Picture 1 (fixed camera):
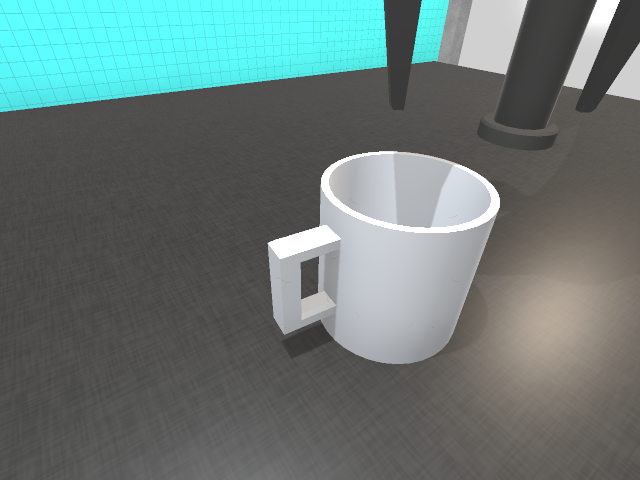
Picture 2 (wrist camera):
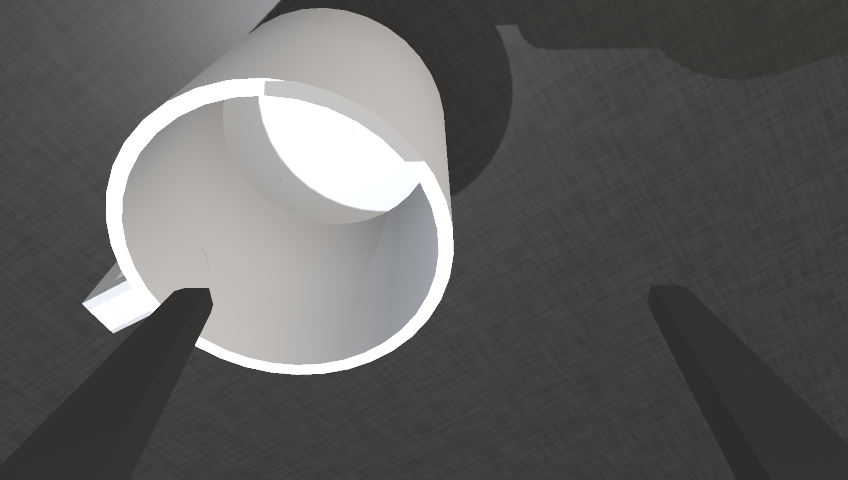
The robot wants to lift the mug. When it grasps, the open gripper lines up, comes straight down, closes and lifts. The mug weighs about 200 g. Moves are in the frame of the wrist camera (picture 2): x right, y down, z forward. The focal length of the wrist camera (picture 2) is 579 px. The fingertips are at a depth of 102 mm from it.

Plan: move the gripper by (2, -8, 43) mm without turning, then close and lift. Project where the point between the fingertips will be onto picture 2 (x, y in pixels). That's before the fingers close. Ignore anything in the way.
(434, 248)

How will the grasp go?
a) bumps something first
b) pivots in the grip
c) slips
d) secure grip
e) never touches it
d
